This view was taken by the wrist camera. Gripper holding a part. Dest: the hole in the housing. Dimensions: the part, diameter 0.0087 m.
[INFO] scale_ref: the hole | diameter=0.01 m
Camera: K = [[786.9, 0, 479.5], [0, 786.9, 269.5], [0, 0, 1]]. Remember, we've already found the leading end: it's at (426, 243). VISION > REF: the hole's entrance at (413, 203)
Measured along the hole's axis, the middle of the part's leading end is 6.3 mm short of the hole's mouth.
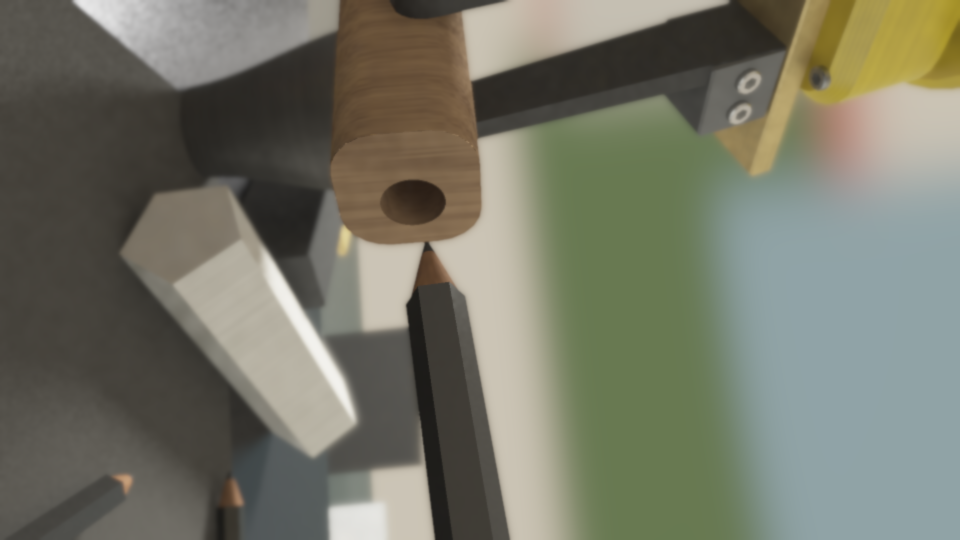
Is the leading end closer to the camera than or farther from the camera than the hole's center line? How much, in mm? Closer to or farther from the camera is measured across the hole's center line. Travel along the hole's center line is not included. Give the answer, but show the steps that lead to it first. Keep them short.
Leading end at (426, 243), hole at (413, 203)
Gap along the axis ≈ 6.3 mm
Pushed straight in, it lands at (425, 212)
Its miss has a component of 9.8 px farther from the camera
Scale that way ≈ 4.53 px/mm
Offset = 9.8 / 4.53 = 2.2 mm
Answer: Farther, 2.2 mm

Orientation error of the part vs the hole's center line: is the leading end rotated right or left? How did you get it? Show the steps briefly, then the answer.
Leading end at (426, 243)
30 mm back along its center line: (454, 422)
If it were straight, that would be at (436, 423)
The difference has a component of 18.3 px right
At about 7.97 px/mm, that's 18.3 / 7.97 = 2.3 mm
Its back end leans asin(2.3 / 30) = 4° that way, so its leading end points left
Answer: Left

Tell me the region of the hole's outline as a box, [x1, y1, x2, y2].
[380, 179, 445, 225]

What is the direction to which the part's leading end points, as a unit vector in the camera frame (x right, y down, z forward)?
[-0.16, -0.78, 0.61]
